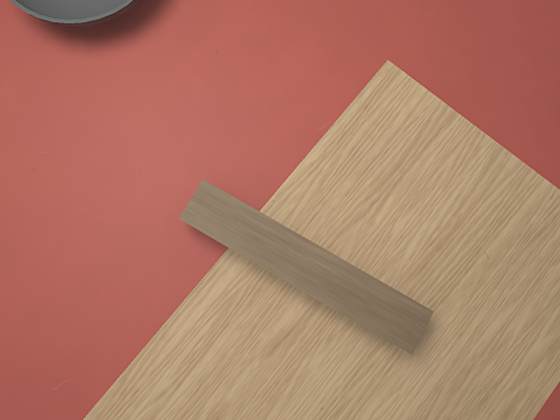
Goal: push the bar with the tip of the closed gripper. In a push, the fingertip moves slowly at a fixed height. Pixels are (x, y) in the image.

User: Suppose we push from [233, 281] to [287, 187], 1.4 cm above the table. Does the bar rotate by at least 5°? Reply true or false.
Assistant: true
